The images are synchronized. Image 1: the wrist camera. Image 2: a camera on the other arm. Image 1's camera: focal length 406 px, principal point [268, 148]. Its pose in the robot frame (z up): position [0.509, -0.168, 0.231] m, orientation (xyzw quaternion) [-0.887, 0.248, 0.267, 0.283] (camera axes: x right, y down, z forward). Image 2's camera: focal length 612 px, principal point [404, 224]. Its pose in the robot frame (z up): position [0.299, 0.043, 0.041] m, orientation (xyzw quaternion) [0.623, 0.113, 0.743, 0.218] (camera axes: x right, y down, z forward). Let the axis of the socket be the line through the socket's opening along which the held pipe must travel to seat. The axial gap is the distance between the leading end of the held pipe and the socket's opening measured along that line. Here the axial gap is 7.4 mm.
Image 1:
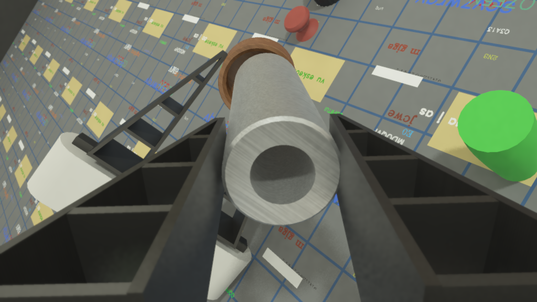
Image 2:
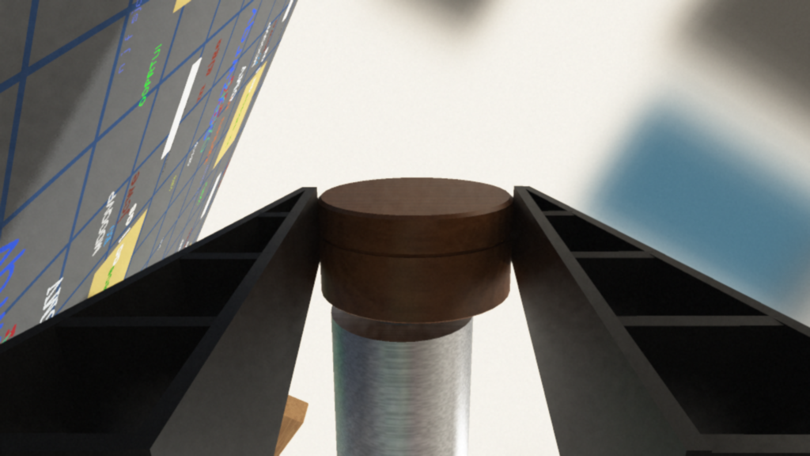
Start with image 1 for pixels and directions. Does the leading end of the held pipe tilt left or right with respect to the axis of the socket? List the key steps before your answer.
Leading end at [266, 86]
50 mm back along its center line: [271, 111]
If it were straight, that would be at [266, 115]
The difference has a component of 4.3 px right
At about 2.17 px/mm, that's 4.3 / 2.17 = 2.0 mm
Its back end leans asin(2.0 / 50) = 2° that way, so its leading end points left
=> Left
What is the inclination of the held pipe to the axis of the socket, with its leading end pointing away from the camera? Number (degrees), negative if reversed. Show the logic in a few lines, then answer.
Leading end at [266, 86]
50 mm back along its center line: [271, 111]
If it were straight, that would be at [266, 115]
The difference has a component of 4.1 px towards the camera
At about 2.05 px/mm, that's 4.1 / 2.05 = 2.0 mm
Its back end leans asin(2.0 / 50) = 2° that way, so its leading end points away from the camera
=> 2
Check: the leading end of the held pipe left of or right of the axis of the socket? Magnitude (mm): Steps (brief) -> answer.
Leading end at [266, 86], socket at [257, 84]
Gap along the axis ≈ 7.4 mm
Pushed straight in, it lands at [266, 82]
Its miss has a component of 8.8 px right
Scale that way ≈ 1.69 px/mm
Offset = 8.8 / 1.69 = 5.2 mm
=> Right, 5.2 mm
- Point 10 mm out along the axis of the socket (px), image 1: [257, 88]
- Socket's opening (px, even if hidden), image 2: [415, 286]
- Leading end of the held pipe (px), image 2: [402, 307]
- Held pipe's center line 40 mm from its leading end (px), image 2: [402, 437]
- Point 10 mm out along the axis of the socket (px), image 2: [415, 323]
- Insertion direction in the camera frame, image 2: [-0.01, -0.97, -0.25]
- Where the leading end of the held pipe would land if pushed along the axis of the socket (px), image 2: [402, 281]
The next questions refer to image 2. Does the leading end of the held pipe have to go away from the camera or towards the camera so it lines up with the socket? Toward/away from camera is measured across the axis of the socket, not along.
Towards
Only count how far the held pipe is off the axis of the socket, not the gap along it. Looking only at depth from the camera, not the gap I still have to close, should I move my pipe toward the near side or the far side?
Toward the near side.
